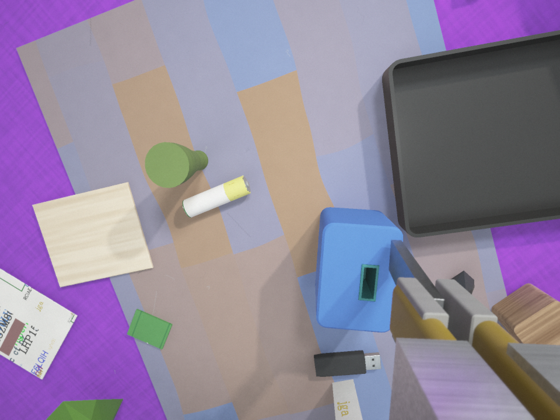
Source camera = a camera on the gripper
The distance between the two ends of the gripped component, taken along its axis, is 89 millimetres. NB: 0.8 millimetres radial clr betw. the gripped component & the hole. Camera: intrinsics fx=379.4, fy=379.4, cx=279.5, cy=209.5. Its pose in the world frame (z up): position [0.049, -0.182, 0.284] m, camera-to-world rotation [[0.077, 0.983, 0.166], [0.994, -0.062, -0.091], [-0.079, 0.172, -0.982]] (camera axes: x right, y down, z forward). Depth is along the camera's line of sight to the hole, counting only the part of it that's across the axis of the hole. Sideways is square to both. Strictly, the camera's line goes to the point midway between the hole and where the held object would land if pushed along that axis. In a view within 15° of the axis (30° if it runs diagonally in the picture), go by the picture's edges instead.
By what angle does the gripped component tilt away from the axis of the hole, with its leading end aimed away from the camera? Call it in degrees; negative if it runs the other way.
+2
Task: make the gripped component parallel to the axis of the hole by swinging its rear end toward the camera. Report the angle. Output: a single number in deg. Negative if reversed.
-2
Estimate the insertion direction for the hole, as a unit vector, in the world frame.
[0.00, 0.00, -1.00]
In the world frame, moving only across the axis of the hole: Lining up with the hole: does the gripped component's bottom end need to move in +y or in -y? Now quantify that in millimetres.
-y, 15.1 mm
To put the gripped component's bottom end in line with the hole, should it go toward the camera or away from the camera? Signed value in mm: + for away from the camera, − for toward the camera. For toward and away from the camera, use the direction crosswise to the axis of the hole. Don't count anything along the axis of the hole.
+10.0
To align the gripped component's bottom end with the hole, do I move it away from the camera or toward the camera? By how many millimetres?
away, 10.0 mm
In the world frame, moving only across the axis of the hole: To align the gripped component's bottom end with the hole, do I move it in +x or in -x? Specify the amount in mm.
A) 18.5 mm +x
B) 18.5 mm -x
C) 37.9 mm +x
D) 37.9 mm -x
A
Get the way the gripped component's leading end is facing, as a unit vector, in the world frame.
[0.02, 0.06, -1.00]
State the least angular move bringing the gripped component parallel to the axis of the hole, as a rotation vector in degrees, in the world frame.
[-4, 1, 0]
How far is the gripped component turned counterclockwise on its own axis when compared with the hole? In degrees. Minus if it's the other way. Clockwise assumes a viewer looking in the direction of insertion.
+1
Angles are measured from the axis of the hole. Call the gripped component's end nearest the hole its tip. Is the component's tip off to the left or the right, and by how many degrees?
The right, 3°
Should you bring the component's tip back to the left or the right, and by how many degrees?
The left, 3°
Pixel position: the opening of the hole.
(368, 283)
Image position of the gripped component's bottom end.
(394, 254)
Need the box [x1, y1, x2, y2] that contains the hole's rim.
[361, 267, 376, 299]
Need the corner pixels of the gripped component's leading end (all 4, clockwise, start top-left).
(391, 239), (401, 240), (398, 270), (388, 269)
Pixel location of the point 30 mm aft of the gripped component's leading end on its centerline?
(404, 271)
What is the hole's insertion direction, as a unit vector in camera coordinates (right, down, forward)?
[0.08, -0.17, 0.98]
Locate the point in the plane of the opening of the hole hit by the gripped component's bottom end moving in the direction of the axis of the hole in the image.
(393, 252)
